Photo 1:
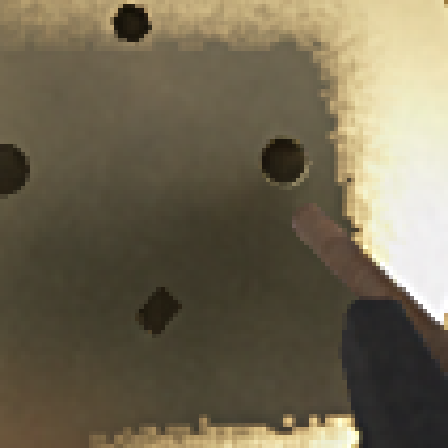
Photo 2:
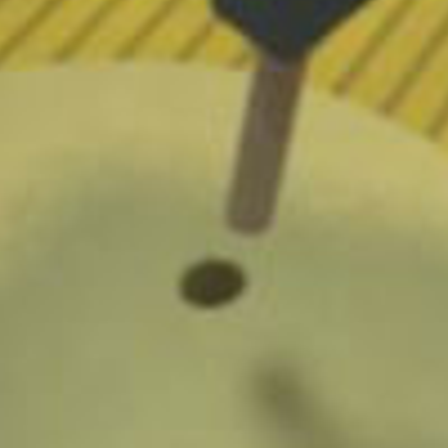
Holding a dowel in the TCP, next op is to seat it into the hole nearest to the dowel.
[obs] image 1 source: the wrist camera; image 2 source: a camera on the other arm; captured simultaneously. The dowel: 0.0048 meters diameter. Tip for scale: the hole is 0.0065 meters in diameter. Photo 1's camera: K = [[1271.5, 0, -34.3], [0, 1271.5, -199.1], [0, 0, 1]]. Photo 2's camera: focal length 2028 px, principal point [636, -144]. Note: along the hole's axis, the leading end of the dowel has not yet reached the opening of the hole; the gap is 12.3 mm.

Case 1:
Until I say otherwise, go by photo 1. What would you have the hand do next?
Swing the dowel's tail end 6.5° left and 10.9° up in the image, pivoting on its tip. Shift the dowel 6 mm up in the image. Then slide it straight in.
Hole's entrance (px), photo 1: [284, 161]
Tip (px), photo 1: [307, 220]
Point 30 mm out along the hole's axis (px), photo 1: [351, 203]
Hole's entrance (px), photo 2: [213, 280]
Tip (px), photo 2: [248, 218]
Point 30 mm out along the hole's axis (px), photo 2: [183, 64]
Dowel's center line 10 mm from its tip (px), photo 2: [263, 146]
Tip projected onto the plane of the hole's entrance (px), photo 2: [258, 302]
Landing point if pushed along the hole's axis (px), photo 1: [282, 201]
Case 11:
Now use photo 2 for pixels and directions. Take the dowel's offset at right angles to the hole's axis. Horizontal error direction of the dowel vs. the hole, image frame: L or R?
R
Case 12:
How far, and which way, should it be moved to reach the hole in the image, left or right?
4 mm left
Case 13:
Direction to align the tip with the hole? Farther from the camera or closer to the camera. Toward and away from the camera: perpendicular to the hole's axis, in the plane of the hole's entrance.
Farther
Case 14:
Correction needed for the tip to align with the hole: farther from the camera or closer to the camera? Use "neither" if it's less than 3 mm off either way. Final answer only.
Farther
